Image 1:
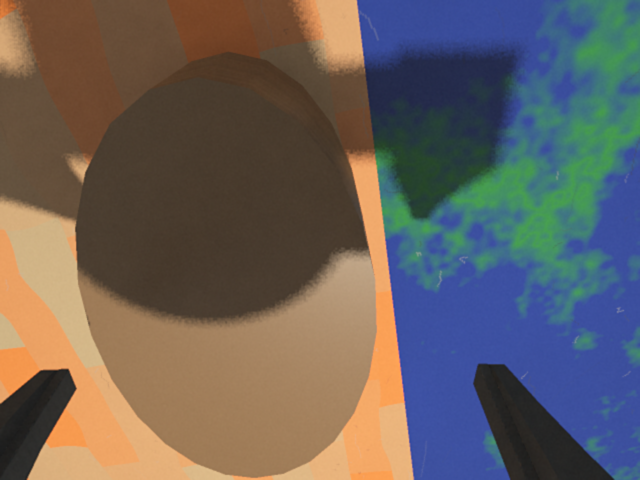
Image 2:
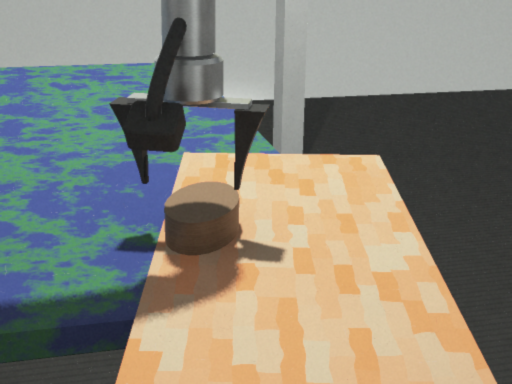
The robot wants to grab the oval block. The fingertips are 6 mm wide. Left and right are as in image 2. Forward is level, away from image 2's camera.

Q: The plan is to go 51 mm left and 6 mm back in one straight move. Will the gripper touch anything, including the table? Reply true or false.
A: false
